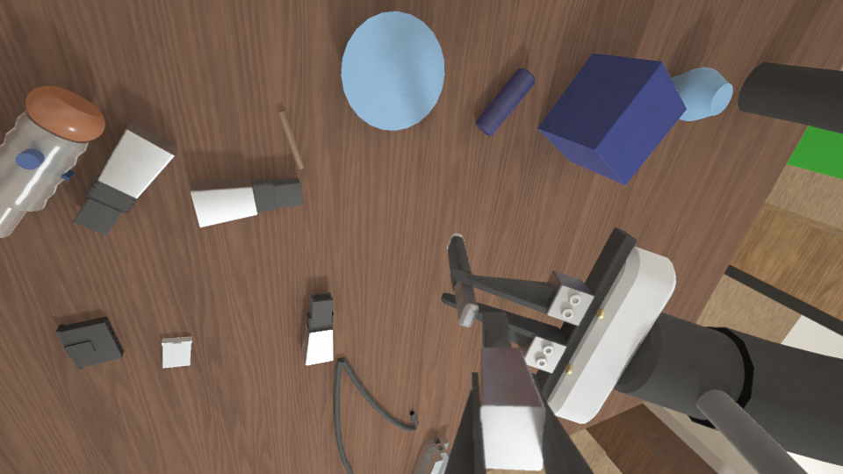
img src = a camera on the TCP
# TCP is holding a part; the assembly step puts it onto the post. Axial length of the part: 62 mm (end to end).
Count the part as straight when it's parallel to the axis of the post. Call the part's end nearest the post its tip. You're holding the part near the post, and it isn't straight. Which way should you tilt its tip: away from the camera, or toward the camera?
toward

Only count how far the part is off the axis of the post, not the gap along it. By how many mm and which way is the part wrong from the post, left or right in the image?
9.8 mm right

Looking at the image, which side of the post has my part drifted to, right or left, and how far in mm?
Right, 9.8 mm

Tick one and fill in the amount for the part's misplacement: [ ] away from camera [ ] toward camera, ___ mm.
Away from camera, 7.3 mm

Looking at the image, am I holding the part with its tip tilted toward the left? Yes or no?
No

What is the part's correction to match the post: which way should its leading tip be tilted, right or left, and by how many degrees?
Left, 4 degrees

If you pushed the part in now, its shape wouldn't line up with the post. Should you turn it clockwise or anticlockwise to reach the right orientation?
Turn it clockwise.

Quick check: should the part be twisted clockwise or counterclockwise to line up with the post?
clockwise
